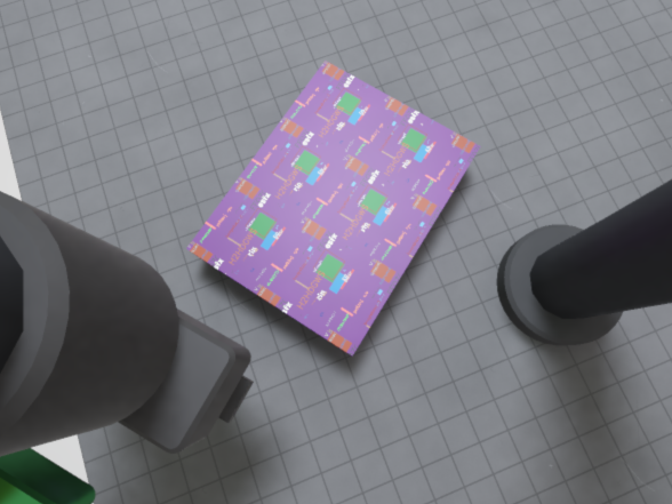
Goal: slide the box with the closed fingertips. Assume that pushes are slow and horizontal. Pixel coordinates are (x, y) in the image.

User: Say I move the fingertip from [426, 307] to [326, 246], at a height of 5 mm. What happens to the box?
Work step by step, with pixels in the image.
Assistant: In the image, it goes mostly left.
The center of mass is at [338, 204]. Projected to the push's height, it's at [338, 210].
The push's line passes below the center of mass.
Pushing left, below the center of mass, turns it clockwise.
Answer: It slides, and turns clockwise by about 20° (seen from above).
